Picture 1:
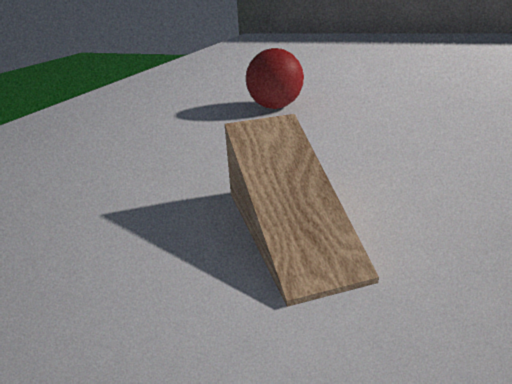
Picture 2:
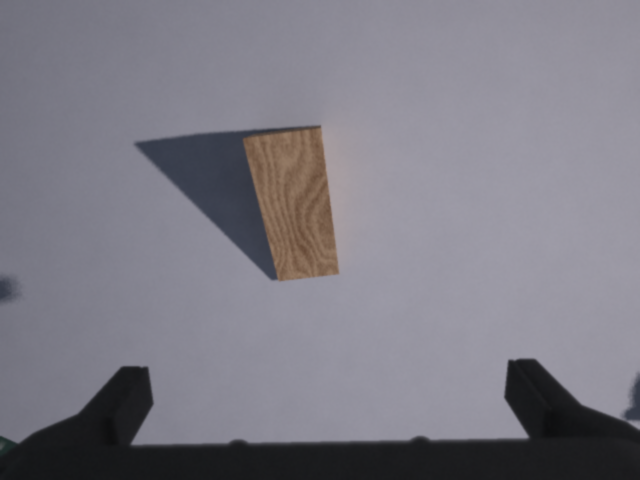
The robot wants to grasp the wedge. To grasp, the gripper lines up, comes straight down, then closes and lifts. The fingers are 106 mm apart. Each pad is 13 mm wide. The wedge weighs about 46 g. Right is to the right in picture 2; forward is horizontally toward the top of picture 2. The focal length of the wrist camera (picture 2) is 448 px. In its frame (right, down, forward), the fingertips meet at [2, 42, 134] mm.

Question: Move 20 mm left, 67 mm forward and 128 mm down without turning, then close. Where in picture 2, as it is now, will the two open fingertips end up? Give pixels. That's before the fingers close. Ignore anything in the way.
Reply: [188, 133] and [387, 129]

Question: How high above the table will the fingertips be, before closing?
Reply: 17 mm

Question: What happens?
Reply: It's held firmly, and lifts cleanly.

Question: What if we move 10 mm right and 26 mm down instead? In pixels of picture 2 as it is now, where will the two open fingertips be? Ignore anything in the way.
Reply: [206, 342] and [505, 336]

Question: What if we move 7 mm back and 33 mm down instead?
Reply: [185, 349] and [468, 343]

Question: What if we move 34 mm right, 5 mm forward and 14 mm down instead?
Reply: [268, 346] and [593, 339]
